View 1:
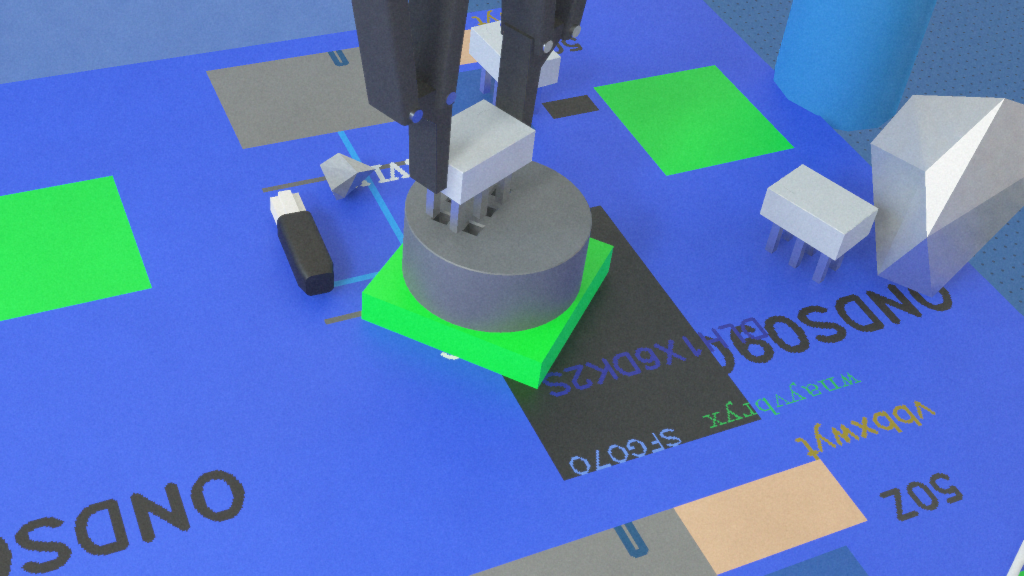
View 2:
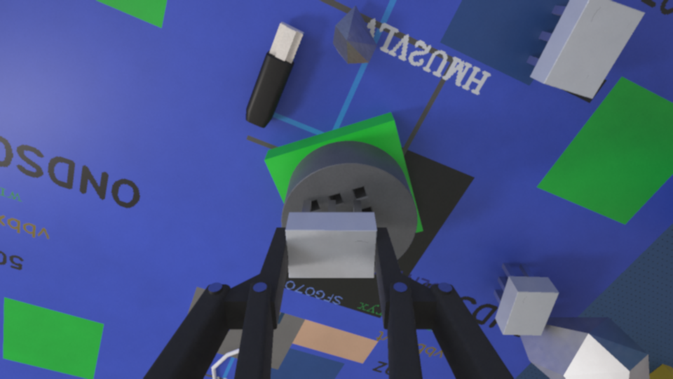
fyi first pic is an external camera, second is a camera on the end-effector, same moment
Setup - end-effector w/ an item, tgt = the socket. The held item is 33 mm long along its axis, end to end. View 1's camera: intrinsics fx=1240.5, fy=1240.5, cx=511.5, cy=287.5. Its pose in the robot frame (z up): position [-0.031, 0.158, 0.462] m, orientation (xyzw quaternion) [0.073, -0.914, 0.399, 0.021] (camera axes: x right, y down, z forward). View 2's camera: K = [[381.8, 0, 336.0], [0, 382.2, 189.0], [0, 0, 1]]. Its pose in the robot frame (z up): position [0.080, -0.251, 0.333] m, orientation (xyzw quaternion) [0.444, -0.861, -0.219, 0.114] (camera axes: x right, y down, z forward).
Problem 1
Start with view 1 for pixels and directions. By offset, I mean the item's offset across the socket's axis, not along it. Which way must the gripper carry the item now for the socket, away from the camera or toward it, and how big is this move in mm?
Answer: Away from the camera, 3.7 mm.
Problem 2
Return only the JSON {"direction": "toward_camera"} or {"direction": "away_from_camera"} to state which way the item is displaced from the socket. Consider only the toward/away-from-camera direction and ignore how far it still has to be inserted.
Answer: {"direction": "toward_camera"}
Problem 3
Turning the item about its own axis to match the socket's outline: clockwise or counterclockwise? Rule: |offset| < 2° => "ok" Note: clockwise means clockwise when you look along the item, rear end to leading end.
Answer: counterclockwise
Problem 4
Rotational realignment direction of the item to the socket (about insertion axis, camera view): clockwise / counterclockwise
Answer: counterclockwise
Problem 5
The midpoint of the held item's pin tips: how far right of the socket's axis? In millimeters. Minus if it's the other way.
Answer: -1.6
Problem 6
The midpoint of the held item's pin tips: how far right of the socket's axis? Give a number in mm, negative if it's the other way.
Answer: -1.6
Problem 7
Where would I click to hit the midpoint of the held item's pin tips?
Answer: [467, 206]
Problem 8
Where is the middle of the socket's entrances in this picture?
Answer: [472, 204]
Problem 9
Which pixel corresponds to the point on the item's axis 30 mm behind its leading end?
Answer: [473, 140]
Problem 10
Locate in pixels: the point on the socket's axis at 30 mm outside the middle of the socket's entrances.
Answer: [478, 138]
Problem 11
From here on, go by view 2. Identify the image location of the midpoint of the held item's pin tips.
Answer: [332, 213]
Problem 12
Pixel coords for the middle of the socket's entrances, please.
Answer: [340, 210]
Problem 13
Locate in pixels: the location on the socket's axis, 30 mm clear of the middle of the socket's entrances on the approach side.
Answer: [340, 247]
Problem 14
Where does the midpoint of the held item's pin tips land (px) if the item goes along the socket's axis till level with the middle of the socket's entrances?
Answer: [332, 212]
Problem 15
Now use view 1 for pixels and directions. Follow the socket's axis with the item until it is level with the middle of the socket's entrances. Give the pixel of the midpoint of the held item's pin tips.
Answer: [467, 210]
